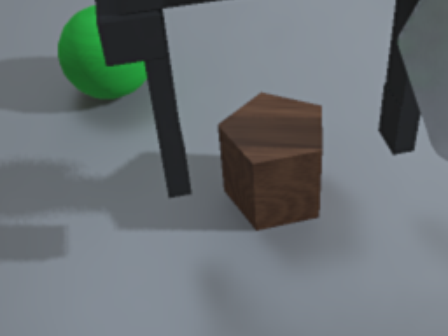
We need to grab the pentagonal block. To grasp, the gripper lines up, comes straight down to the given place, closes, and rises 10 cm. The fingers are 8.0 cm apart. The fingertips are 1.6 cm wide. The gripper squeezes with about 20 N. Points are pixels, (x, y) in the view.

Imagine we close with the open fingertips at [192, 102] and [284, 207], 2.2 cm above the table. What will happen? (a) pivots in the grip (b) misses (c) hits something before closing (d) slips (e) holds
e
